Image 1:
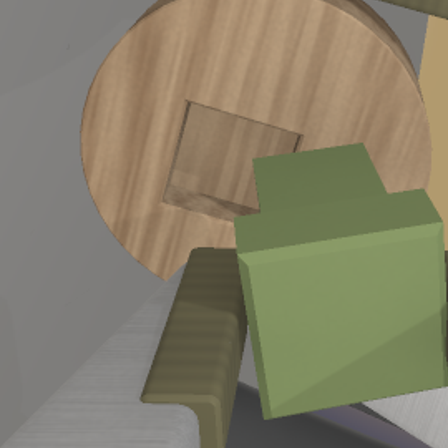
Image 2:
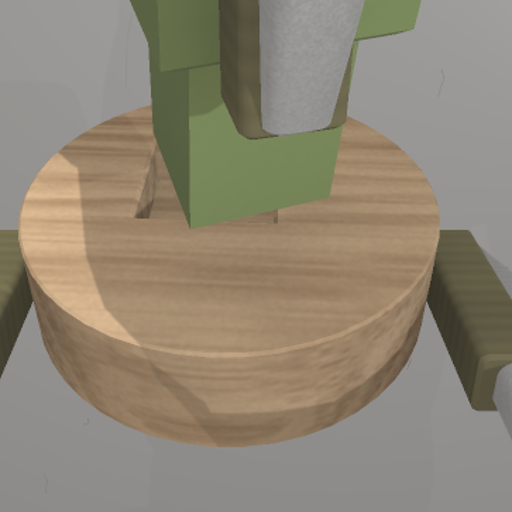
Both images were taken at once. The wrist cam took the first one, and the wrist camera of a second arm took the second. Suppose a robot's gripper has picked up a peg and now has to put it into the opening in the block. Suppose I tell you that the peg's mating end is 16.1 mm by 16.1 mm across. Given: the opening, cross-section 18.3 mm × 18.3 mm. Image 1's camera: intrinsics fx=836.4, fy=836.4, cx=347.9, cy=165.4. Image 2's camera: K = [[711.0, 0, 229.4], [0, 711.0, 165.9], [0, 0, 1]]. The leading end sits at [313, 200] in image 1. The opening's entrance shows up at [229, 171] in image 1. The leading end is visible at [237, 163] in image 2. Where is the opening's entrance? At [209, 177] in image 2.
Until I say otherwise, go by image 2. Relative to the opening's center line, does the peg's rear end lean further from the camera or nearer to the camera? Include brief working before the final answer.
If it were straight, the peg would be seen about 55° from end-on
It's seen about 46° from end-on
Its rear end leans 55 - 46 = 9° nearer to the camera, so its leading end points further from the camera
Answer: nearer
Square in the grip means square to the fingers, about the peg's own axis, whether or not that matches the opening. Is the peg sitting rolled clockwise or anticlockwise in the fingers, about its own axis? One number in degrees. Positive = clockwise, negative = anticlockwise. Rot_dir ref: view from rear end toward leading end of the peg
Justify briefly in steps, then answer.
Across its leading end, its midline runs from [170, 177] to [301, 150]
Square in the fingers, that would run from [169, 172] to [303, 154]
So it's rolled about 6° anticlockwise
Answer: -6
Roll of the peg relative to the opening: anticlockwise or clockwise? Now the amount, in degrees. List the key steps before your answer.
Across its leading end, its midline runs from [170, 177] to [301, 150]
Matched to the opening, that would run from [168, 158] to [306, 169]
So it's rolled about 23° anticlockwise
Answer: anticlockwise, 23°
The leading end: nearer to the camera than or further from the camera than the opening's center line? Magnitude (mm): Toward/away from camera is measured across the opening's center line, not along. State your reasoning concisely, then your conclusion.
Image 2: leading end at [237, 163], opening at [209, 177]
Image 1: leading end at [313, 200], opening at [229, 171]
Let g be the gap along the axis, d the offset away from image 2's camera, and s the offset to the right in image 2
s ≈ 3.6 mm
In image 2 it looks 1.4 mm out along the axis: 0.81 g + 0.58 d - 0.01 s = 1.4
In image 1 it looks 13.0 mm across the axis (right is positive): -0.99 d - 0.12 s = 13.0
Solving: g = 11.5 mm, d = -13.6 mm
Answer: nearer, 13.6 mm
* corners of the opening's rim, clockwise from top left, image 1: [187, 103], [300, 137], [268, 234], [160, 203]
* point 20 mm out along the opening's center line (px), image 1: [210, 231]
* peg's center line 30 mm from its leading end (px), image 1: [347, 313]
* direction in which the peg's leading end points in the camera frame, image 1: [-0.17, -0.40, 0.90]
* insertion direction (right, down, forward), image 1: [0.00, -0.41, 0.91]
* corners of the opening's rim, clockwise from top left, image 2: [156, 140], [276, 143], [273, 220], [133, 215]
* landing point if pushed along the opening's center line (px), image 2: [238, 239]
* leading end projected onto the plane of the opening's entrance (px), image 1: [316, 168]
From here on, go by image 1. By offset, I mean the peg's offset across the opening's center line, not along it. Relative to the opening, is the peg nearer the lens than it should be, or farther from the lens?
Nearer
